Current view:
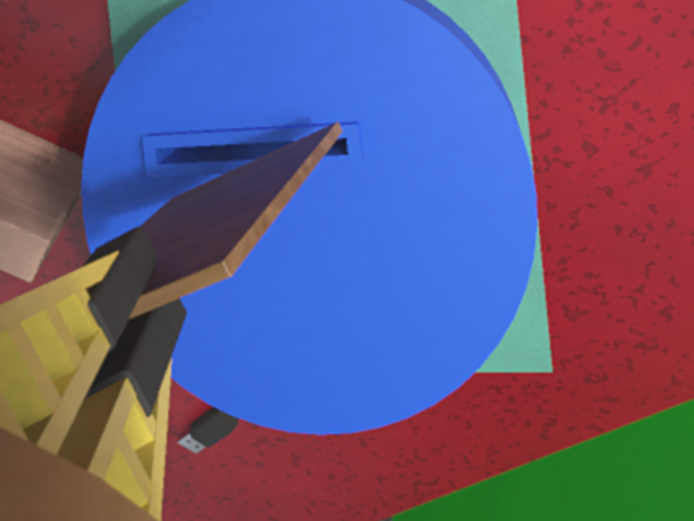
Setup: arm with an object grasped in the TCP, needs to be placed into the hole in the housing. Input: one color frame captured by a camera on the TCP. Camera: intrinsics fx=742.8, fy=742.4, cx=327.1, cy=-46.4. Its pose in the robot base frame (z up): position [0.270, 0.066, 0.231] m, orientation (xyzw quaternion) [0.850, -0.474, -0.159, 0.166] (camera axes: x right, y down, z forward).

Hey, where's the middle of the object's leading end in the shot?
(254, 165)
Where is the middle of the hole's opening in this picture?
(249, 151)
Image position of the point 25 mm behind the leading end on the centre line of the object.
(218, 201)
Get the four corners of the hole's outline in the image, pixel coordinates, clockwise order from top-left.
(154, 148), (346, 137), (348, 155), (156, 164)
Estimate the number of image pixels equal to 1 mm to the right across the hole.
3.2
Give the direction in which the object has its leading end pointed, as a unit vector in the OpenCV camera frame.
[0.27, -0.09, 0.96]
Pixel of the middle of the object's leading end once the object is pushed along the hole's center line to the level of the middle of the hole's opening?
(264, 154)
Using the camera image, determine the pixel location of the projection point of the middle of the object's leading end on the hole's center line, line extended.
(239, 162)
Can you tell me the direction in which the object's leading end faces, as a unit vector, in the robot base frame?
[-0.21, -0.31, -0.93]
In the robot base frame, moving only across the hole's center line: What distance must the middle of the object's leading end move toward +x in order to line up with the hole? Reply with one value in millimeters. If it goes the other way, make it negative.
-2.1
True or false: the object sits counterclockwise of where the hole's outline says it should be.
True.
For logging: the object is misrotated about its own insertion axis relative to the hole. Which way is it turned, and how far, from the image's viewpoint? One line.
counterclockwise 22 degrees
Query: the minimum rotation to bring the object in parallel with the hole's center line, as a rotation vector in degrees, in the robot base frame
[2, 6, -2]
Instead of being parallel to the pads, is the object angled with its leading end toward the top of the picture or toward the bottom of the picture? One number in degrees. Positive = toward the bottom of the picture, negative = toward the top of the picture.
3
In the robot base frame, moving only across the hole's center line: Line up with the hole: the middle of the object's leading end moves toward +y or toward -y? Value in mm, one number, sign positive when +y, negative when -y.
4.0
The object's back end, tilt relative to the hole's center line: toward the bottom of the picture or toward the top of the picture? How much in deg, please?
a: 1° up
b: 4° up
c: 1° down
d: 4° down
d
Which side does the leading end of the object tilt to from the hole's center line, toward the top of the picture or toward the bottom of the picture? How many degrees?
4° up
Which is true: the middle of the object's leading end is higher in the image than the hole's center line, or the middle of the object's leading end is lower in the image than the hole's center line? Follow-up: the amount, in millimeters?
0.6 mm lower
